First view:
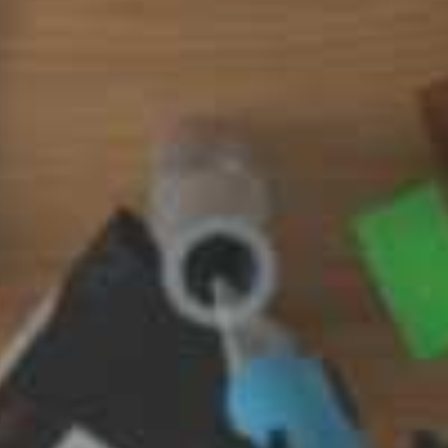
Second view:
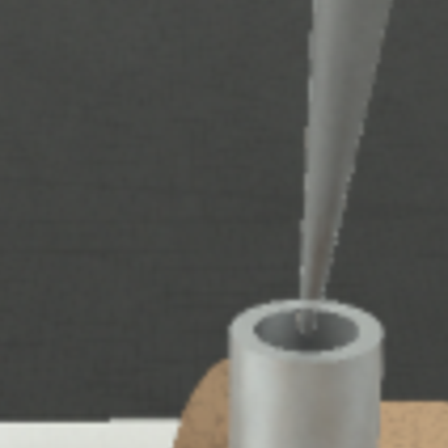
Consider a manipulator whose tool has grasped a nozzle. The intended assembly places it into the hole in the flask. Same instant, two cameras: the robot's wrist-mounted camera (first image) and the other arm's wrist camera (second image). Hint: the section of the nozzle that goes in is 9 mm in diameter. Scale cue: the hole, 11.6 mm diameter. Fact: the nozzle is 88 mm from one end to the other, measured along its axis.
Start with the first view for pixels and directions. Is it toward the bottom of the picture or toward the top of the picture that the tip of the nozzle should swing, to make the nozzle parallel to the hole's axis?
Down
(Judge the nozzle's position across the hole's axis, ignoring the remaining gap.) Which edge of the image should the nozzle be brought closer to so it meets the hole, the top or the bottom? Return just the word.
top
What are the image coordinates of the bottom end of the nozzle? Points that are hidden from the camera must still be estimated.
(218, 282)
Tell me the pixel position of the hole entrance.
(220, 271)
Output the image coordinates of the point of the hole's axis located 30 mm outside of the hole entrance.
(230, 321)
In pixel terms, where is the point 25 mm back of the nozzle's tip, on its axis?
(245, 337)
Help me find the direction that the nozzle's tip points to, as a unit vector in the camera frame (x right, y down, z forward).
[-0.11, -0.34, 0.94]
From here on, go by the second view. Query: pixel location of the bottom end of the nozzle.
(306, 331)
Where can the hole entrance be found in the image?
(306, 330)
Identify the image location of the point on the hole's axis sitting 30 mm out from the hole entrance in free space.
(311, 61)
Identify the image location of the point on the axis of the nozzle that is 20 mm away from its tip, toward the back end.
(329, 161)
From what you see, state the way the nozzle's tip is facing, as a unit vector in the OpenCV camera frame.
[-0.15, 0.85, 0.51]
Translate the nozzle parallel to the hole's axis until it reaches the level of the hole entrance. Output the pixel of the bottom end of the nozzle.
(306, 335)
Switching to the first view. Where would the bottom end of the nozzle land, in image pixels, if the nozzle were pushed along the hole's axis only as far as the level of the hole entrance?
(218, 281)
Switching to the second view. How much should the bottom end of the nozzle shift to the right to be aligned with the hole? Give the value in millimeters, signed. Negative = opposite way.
0
